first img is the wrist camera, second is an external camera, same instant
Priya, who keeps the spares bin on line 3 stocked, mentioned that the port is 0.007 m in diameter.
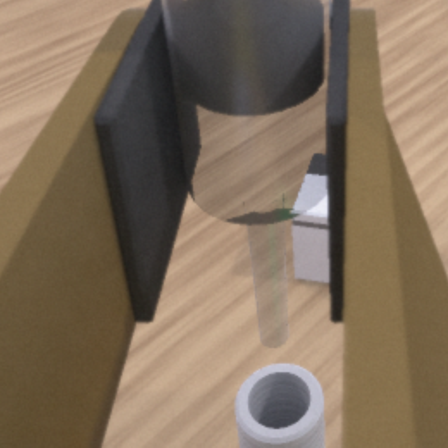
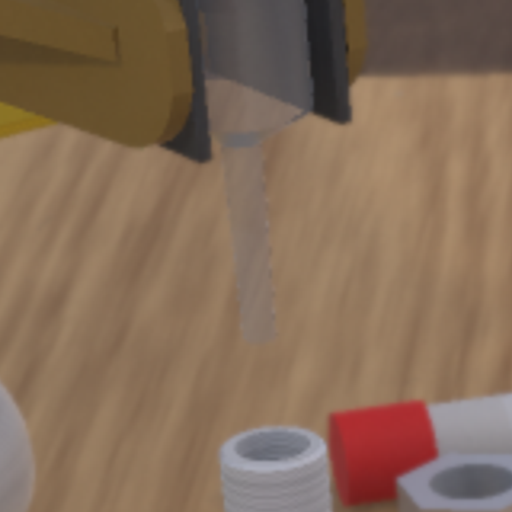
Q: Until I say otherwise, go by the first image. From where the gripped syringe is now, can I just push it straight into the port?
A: Yes. It's lined up and straight, so guide it straight in.
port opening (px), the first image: [279, 399]
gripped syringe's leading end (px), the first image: [274, 336]
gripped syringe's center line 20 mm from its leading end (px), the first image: [262, 189]
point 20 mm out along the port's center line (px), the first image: [269, 270]
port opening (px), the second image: [272, 445]
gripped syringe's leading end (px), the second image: [260, 337]
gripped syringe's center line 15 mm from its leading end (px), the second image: [245, 182]
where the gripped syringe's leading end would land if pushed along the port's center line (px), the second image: [270, 445]
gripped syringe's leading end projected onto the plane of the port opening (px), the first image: [279, 401]
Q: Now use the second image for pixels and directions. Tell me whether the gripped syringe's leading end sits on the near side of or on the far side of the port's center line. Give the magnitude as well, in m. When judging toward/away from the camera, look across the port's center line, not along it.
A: 0.0002 m to the far side
